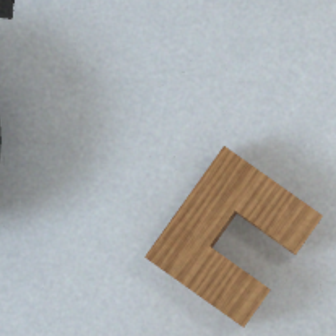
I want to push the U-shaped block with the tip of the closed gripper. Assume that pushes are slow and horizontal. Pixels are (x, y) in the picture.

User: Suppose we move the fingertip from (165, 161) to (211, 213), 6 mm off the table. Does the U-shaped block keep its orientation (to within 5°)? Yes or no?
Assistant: Yes
